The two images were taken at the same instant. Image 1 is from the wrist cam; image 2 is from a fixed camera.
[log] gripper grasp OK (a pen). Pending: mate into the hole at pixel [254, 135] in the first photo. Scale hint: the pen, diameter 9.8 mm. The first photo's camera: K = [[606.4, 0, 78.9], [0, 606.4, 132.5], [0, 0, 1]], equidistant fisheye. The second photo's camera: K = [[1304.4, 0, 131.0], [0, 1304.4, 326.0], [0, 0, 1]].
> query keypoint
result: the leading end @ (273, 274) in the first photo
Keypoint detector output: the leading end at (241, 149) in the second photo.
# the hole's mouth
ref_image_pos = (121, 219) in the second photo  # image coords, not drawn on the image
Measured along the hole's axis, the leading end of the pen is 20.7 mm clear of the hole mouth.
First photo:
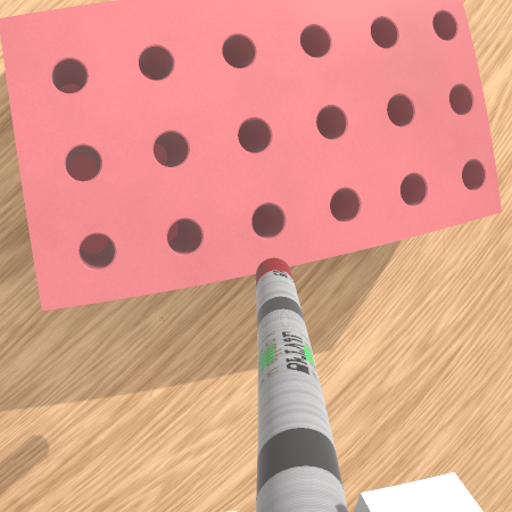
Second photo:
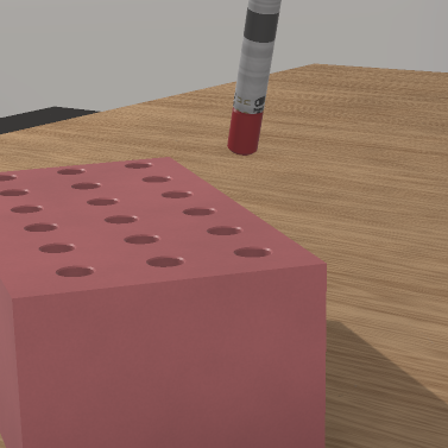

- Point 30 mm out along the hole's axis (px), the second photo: (117, 127)
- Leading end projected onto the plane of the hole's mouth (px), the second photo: (242, 212)
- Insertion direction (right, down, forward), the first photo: [0.00, 0.09, 1.00]
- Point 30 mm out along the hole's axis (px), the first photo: (287, 125)
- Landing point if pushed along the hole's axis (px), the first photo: (252, 265)
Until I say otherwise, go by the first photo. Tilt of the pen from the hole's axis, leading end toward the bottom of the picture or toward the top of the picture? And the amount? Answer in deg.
7 degrees up
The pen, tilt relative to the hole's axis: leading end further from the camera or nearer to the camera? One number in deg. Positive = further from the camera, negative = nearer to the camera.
+15
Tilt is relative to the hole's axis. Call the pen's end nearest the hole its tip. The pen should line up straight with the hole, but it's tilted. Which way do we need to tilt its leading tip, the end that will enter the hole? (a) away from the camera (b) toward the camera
b
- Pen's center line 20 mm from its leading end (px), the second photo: (250, 92)
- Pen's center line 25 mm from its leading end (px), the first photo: (277, 300)
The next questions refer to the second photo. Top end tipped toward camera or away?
toward
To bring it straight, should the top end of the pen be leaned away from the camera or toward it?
Lean it 15 degrees away from the camera.
